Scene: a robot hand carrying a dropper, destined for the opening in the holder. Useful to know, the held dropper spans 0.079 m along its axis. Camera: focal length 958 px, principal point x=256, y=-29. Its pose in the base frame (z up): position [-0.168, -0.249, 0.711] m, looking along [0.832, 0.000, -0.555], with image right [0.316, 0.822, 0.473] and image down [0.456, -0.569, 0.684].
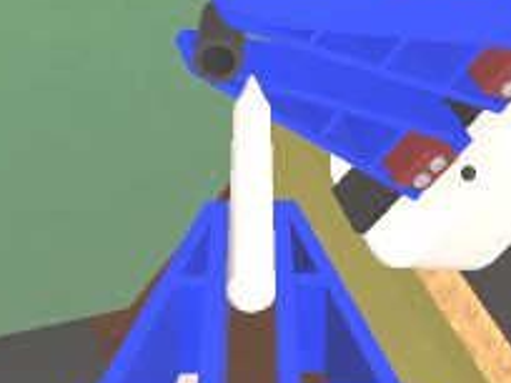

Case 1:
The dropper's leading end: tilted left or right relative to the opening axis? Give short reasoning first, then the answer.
Leading end at x=251, y=77
50 mm back along its center line: x=251, y=195
If it were straight, that would be at x=242, y=205
The difference has a component of 7.4 px right
At about 5.11 px/mm, that's 7.4 / 5.11 = 1.4 mm
Its tail end leans asin(1.4 / 50) = 2° that way, so its leading end points left
Final answer: Left
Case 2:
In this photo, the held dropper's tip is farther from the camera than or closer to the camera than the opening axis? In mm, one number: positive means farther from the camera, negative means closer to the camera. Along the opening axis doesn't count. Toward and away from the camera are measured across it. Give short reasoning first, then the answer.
Leading end at x=251, y=77, opening at x=217, y=61
Gap along the axis ≈ 2.8 mm
Pushed straight in, it lands at x=252, y=72
Its miss has a component of 7.5 px farther from the camera
Scale that way ≈ 3.56 px/mm
Offset = 7.5 / 3.56 = 2.1 mm
Final answer: 2.1
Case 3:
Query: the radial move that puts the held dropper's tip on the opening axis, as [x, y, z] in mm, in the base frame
[-4.8, -5.4, -5.4]
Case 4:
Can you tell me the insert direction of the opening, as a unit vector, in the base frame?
[0.59, 0.25, -0.77]
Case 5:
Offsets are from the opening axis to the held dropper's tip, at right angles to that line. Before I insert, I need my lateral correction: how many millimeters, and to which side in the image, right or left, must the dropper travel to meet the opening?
8.8 mm, left
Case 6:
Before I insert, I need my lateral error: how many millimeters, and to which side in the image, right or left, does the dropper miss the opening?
8.8 mm, right
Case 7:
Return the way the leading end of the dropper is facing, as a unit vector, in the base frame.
[0.61, 0.20, -0.76]
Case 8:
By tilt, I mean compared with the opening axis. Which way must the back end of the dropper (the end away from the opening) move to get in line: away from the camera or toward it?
Away from the camera
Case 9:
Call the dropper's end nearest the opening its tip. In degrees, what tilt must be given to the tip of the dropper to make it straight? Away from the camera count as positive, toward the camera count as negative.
-3°
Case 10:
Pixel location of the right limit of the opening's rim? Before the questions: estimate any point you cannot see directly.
x=235, y=62
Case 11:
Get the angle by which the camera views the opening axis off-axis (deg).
29
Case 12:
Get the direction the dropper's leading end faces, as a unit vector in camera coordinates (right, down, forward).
[0.00, -0.36, 0.93]
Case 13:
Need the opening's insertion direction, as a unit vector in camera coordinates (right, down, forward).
[0.03, -0.40, 0.92]
